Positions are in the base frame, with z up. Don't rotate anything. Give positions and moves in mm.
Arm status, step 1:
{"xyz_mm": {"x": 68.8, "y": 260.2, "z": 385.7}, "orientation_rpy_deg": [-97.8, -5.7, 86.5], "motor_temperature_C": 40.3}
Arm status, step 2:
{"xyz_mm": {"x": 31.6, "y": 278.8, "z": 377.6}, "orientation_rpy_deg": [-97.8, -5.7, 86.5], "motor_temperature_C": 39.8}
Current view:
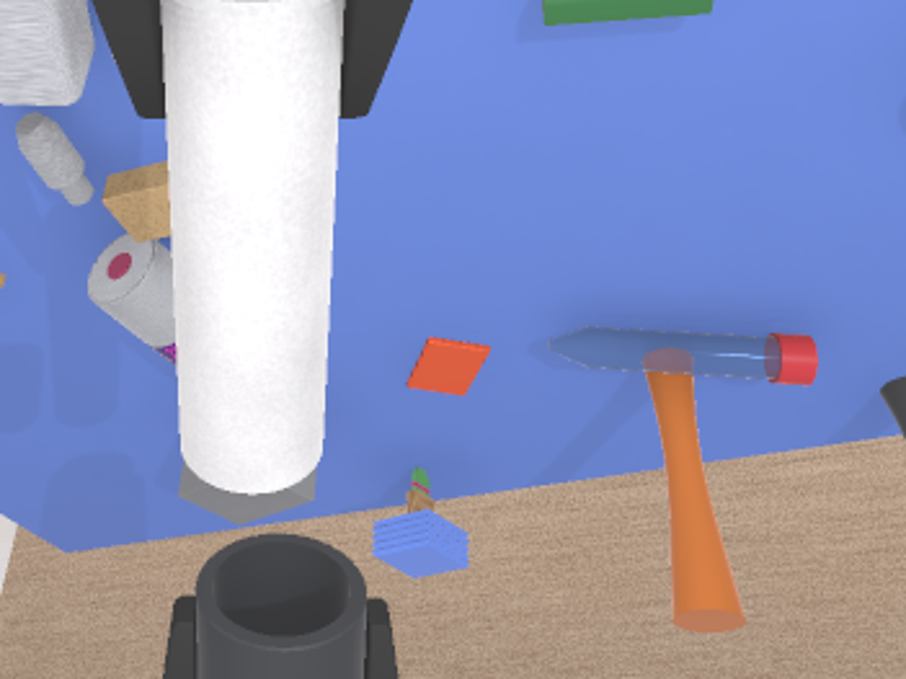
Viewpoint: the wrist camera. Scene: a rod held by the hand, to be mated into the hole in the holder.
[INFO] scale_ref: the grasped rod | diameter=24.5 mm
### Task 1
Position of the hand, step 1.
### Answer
{"x": 68.8, "y": 260.2, "z": 385.7}
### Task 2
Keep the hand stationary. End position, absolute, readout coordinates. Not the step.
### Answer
{"x": 31.6, "y": 278.8, "z": 377.6}
